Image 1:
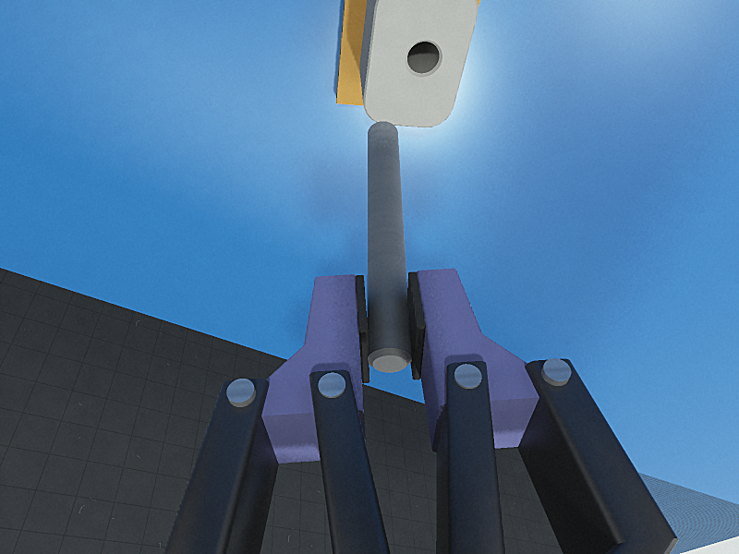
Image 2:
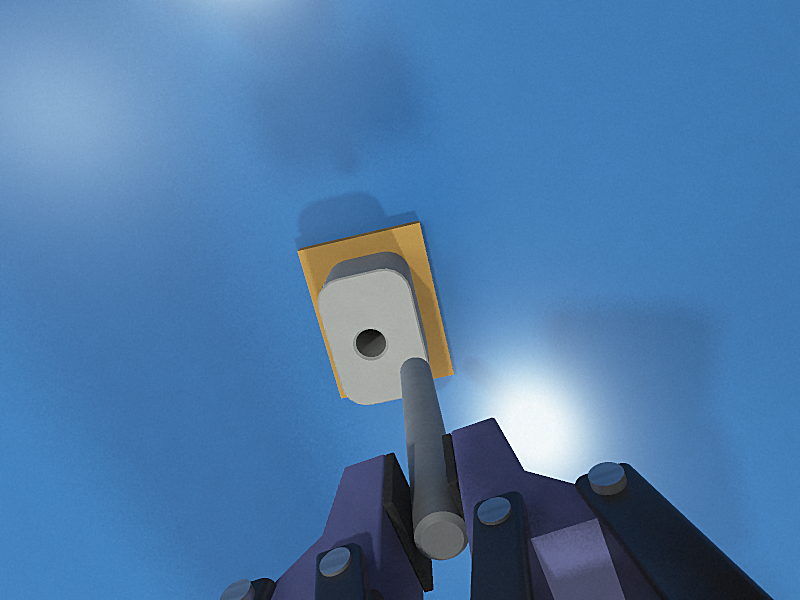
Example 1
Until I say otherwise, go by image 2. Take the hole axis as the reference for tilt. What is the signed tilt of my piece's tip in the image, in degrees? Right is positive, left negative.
-2°
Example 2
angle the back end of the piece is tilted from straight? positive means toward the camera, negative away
+5°
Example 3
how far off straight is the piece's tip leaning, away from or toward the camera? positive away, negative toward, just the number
+5°
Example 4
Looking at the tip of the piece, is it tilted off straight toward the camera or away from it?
Away
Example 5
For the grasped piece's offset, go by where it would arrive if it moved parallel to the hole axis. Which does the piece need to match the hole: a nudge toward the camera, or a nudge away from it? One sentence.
It needs a nudge away from the camera.
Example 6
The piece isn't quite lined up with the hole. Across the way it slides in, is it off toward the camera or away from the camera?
toward
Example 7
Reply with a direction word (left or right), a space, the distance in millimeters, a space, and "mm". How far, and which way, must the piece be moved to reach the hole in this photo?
left 14.9 mm
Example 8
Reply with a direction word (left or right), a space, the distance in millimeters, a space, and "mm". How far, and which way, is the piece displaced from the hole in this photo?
right 14.9 mm
